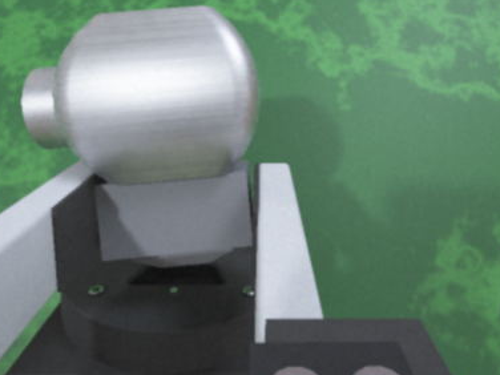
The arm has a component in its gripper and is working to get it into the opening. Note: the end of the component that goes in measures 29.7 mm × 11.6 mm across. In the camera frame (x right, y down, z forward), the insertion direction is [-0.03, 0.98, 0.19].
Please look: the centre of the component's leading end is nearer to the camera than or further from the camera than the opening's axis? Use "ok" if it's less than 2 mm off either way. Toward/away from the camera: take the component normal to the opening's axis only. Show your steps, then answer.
Leading end at (187, 261), opening at (180, 272)
Gap along the axis ≈ 13.4 mm
Pushed straight in, it lands at (187, 300)
Its miss has a component of 28.9 px nearer to the camera
Scale that way ≈ 1.81 px/mm
Offset = 28.9 / 1.81 = 16.0 mm
Final answer: Nearer

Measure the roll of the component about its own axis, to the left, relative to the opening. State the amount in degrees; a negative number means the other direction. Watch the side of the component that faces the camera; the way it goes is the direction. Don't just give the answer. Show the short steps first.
Across its leading end, its midline runs from (163, 263) to (211, 258)
Matched to the opening, that would run from (163, 263) to (211, 258)
So it's rolled about 0°
Final answer: 0

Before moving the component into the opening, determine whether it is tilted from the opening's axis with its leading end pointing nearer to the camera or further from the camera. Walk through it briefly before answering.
If it were straight, the component would be seen about 60° from end-on
It's seen about 69° from end-on
Its rear end leans 69 - 60 = 9° further from the camera, so its leading end points nearer to the camera
Final answer: Nearer
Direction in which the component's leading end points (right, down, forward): [0.09, 0.99, 0.05]
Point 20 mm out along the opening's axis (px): (179, 218)
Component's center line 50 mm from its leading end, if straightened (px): (185, 97)
